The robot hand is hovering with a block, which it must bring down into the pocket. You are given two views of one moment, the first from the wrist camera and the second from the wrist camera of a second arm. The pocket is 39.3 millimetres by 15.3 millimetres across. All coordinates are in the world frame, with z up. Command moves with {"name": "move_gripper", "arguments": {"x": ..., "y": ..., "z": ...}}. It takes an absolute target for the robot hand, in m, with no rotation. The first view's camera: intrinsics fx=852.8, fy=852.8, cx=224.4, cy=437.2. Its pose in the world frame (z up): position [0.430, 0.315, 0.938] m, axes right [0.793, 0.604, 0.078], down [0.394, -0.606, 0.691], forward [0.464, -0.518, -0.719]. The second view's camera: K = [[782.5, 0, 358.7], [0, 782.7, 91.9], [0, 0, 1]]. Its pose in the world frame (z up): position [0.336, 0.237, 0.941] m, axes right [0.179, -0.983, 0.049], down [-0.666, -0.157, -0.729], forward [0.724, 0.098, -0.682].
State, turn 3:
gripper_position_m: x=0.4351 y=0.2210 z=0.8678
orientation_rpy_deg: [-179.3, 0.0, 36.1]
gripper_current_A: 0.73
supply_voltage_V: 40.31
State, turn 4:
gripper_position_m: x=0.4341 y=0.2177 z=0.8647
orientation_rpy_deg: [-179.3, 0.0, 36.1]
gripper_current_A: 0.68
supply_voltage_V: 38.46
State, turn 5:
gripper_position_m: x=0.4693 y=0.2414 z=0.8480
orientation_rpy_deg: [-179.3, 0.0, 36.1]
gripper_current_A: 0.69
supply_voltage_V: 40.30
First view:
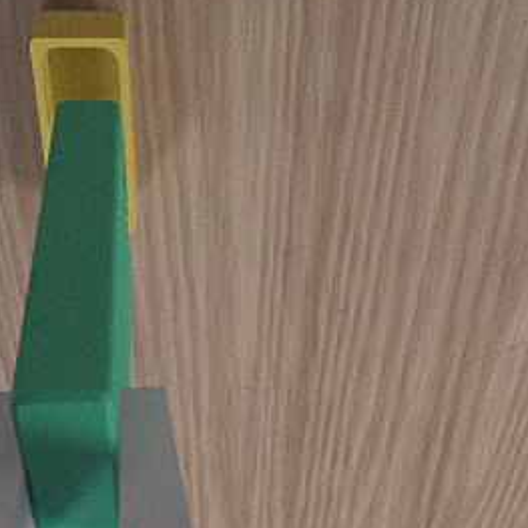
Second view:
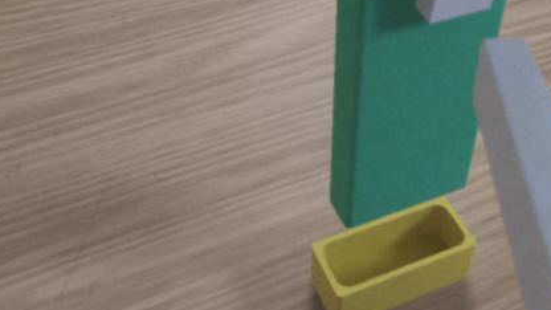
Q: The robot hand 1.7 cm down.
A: {"name": "move_gripper", "arguments": {"x": 0.4693, "y": 0.2414, "z": 0.8310}}

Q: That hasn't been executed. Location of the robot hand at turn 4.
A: x=0.4341 y=0.2177 z=0.8647

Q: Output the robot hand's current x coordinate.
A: 0.4693 m

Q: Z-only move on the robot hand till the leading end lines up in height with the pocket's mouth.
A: {"name": "move_gripper", "arguments": {"x": 0.4693, "y": 0.2414, "z": 0.8293}}
